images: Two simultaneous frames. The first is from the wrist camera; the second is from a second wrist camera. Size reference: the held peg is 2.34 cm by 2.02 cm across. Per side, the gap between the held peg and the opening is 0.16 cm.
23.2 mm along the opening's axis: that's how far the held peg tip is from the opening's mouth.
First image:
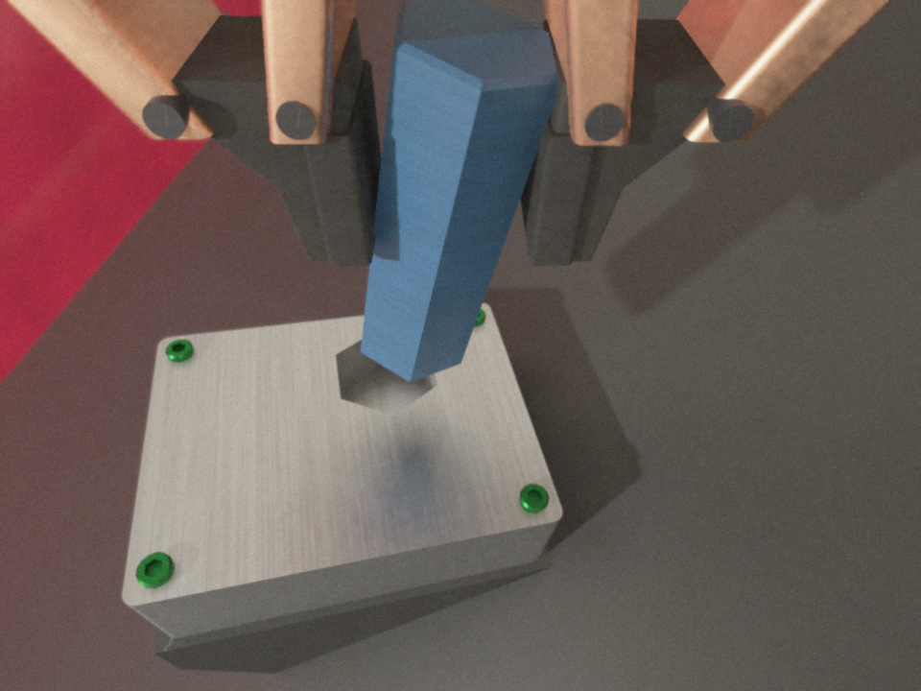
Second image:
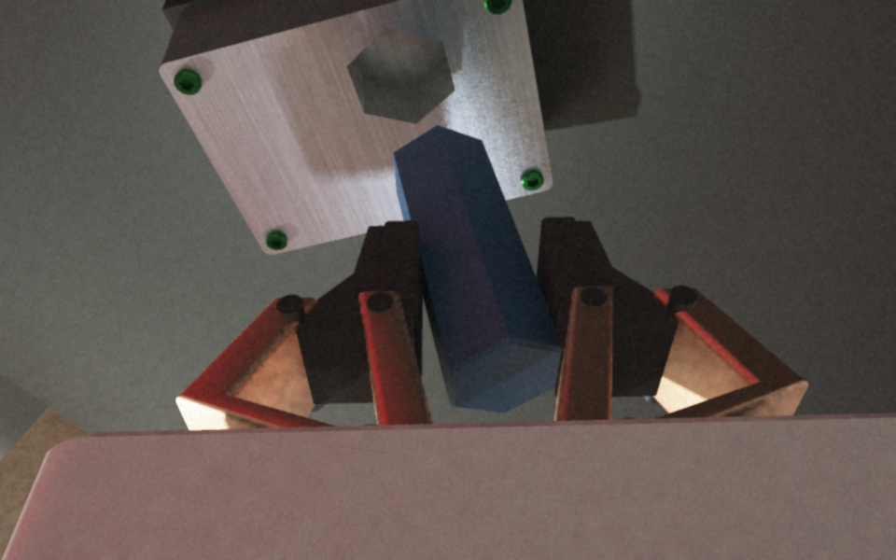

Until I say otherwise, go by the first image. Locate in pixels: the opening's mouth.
[385, 369]
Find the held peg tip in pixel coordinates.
[412, 337]
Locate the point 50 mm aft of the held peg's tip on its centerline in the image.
[461, 116]
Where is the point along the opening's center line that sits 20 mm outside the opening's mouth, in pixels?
[383, 315]
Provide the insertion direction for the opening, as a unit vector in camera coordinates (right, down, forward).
[-0.08, 0.64, 0.77]
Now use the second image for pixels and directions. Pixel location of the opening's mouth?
[402, 78]
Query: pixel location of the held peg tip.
[437, 164]
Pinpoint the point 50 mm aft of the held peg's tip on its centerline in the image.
[491, 333]
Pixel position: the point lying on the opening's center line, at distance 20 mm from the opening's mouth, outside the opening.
[405, 125]
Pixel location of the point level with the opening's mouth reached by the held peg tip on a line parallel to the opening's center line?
[430, 108]
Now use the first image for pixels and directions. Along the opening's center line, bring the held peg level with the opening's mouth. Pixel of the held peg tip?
[411, 400]
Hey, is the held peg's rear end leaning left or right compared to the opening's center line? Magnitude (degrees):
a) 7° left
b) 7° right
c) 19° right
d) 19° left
b
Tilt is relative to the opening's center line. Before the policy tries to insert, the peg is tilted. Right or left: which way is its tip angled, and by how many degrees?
Left, 7 degrees
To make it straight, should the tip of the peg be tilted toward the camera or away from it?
The tip should be tilted 3° toward the camera.
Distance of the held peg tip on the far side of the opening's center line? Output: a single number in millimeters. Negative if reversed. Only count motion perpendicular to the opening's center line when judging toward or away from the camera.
-9
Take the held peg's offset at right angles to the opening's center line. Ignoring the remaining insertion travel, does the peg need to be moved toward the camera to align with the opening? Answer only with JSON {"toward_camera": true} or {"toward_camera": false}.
{"toward_camera": false}
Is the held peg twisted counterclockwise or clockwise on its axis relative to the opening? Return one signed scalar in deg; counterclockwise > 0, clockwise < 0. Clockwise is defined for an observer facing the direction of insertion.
-12
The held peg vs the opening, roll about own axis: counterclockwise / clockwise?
clockwise
